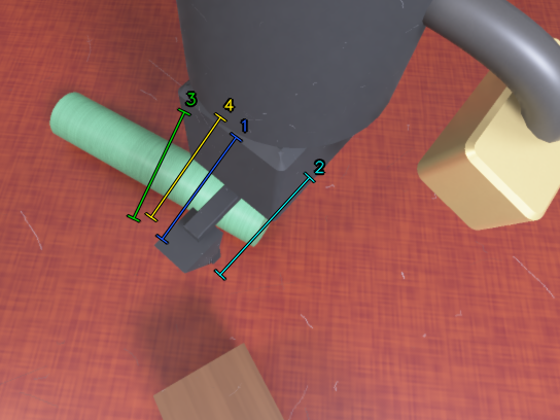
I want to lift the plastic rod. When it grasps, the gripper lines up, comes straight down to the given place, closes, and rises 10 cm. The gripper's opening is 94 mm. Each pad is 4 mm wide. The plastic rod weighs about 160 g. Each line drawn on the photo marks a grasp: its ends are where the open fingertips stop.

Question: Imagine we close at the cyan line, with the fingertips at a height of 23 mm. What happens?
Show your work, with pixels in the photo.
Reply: Open fingertips: (220, 274) and (309, 177)
Way in: clear.
The fingers overlap it by 13 mm from their tips.
They meet a corner or a slope.
That's too steep for friction to hold.
Answer: It slips out as the fingers close.
